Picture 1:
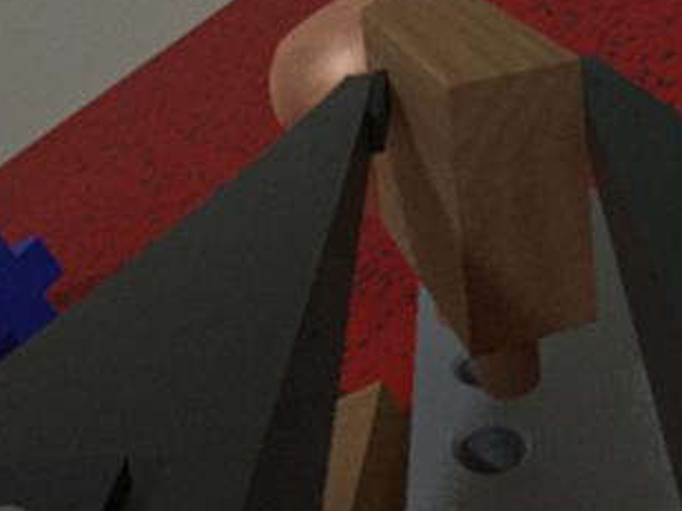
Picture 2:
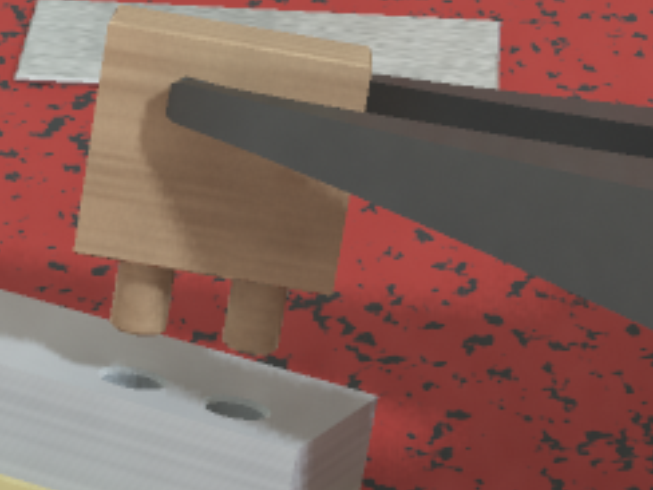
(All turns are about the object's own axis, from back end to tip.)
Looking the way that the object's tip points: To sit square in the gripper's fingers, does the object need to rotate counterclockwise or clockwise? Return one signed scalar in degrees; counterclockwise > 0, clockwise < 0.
-20

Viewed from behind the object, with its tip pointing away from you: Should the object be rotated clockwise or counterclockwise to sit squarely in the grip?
Clockwise
